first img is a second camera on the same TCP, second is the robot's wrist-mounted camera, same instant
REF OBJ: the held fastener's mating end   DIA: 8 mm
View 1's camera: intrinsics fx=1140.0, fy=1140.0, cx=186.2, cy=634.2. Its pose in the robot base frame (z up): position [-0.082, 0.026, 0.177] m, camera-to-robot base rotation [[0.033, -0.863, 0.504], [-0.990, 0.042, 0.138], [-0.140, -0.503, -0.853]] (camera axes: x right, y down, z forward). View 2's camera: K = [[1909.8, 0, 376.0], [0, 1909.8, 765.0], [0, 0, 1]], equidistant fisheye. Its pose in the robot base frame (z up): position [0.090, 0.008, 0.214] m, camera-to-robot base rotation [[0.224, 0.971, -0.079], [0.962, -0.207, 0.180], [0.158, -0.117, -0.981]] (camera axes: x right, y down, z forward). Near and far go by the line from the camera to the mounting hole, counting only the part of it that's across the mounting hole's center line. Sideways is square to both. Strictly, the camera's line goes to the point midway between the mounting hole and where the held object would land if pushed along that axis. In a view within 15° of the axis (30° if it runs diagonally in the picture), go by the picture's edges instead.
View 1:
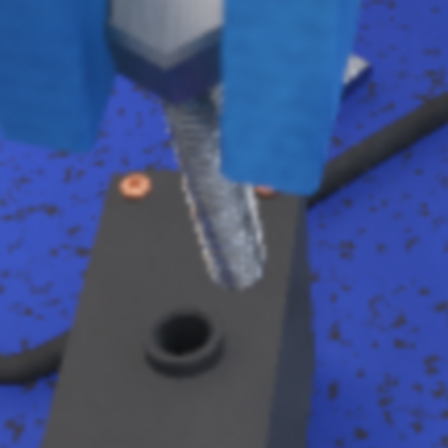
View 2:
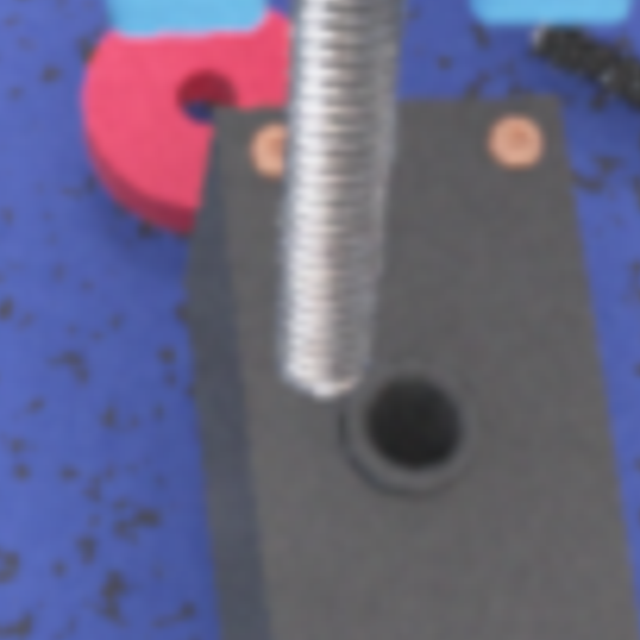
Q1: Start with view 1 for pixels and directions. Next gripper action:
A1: Swing the held fastener's upper end 4° right and 23° farther from the camera, pivoting on its bottom. Shift the held fastener 10 mm left and 4 mm farther from the camera. Then slide it straight in.
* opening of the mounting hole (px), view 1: (182, 332)
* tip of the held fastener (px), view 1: (237, 265)
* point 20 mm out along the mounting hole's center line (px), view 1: (161, 227)
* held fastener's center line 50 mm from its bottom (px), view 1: (182, 37)
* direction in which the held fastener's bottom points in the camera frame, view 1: [0.15, 0.13, 0.98]
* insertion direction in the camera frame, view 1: [0.14, 0.50, 0.85]
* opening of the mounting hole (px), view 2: (415, 421)
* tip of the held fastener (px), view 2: (322, 360)
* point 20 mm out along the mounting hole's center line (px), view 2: (459, 350)
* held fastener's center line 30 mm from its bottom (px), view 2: (342, 84)
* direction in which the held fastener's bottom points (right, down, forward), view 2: [-0.07, 0.49, 0.87]
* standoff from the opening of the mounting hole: 15 mm
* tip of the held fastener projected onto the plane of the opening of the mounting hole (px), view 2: (300, 412)
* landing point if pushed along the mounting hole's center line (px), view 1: (247, 339)
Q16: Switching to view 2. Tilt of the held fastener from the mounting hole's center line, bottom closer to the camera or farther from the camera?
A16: closer
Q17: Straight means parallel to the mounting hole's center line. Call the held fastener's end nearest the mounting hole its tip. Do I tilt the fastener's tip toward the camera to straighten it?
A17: No.
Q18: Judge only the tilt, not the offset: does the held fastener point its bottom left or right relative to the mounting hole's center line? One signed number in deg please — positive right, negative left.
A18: 14
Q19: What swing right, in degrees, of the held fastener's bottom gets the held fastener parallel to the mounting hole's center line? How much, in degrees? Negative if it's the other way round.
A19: -14
